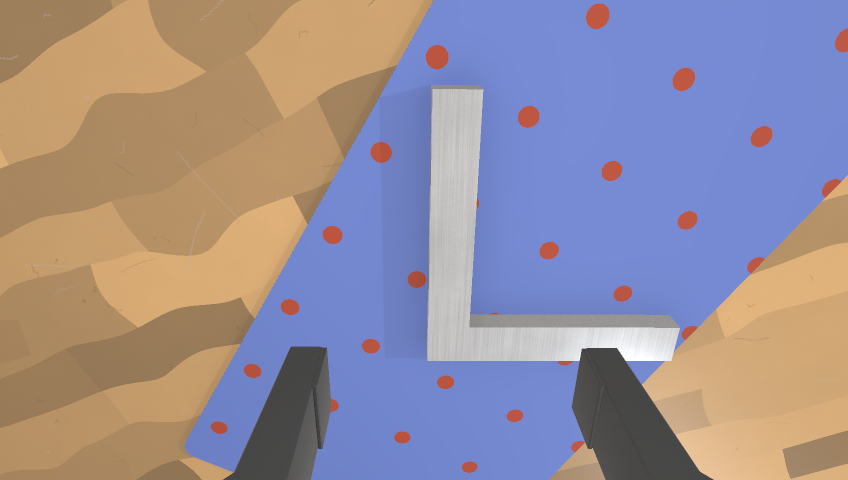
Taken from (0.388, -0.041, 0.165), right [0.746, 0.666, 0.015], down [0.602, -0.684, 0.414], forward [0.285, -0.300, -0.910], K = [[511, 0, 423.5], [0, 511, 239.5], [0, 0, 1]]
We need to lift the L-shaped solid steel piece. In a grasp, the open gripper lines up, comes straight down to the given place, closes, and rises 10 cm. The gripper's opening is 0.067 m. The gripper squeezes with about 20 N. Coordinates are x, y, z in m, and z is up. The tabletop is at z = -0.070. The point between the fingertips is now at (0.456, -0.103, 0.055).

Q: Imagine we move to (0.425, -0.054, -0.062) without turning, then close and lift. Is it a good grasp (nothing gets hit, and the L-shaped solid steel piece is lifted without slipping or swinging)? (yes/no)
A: no

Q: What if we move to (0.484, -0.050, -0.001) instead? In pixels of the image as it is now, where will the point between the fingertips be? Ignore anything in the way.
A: (603, 227)

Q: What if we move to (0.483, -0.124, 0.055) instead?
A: (470, 467)

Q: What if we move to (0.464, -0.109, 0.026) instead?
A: (453, 342)

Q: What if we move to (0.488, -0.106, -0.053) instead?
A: (482, 269)
